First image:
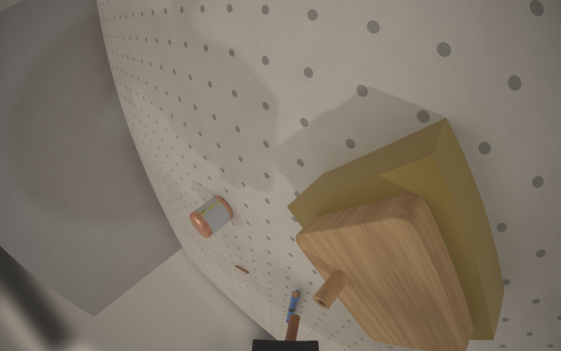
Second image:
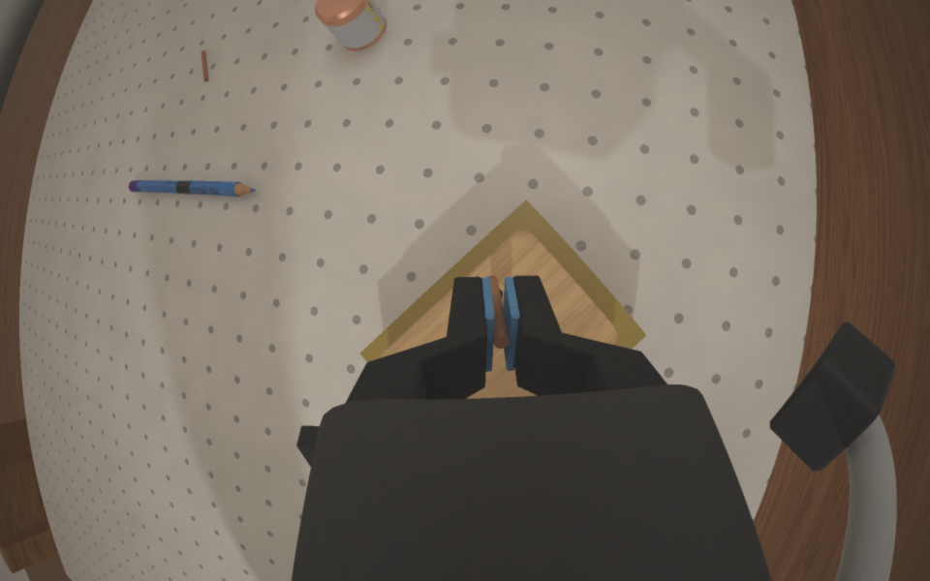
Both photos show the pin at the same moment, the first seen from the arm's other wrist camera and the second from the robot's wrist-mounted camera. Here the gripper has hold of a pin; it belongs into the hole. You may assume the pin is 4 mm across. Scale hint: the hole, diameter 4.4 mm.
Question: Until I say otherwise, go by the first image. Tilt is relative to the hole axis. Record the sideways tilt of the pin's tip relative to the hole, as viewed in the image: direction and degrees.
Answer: Left, 26°
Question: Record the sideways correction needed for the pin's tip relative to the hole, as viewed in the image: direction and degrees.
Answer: Right, 26°
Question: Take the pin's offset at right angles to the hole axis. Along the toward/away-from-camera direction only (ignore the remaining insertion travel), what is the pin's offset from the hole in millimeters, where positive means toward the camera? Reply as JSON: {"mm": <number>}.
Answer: {"mm": -1}
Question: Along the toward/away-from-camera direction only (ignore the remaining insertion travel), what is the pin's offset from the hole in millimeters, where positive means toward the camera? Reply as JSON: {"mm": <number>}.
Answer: {"mm": -1}
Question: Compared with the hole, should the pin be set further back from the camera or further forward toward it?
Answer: Further forward
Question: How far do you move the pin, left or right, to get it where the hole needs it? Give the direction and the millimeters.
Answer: 4 mm right
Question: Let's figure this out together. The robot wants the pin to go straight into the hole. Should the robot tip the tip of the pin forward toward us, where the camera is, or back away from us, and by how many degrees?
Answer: Forward toward us, 19 degrees.
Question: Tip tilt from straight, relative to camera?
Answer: 19° away from the camera.
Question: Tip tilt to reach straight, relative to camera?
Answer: 19° toward the camera.
